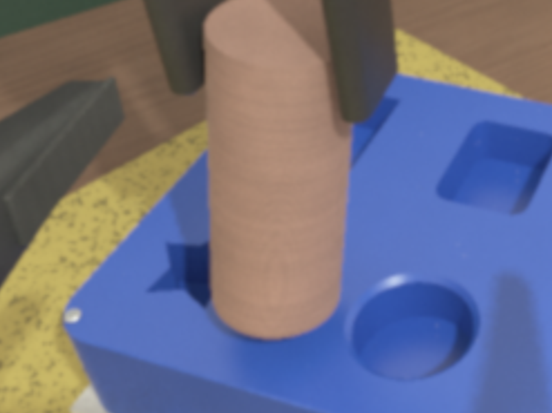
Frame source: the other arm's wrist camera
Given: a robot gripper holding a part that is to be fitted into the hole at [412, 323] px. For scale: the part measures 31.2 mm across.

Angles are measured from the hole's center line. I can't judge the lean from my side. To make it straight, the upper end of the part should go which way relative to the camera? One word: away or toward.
toward
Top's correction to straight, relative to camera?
2° toward the camera.
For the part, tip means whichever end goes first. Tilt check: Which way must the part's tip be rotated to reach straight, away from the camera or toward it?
The tip must be rotated 2° away from the camera.
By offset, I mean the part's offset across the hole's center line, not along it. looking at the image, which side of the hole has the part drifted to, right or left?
left
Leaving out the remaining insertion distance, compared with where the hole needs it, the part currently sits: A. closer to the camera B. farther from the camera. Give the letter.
B
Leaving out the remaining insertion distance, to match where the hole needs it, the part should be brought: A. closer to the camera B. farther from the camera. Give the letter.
A
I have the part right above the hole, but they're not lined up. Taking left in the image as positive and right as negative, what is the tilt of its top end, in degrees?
-10°
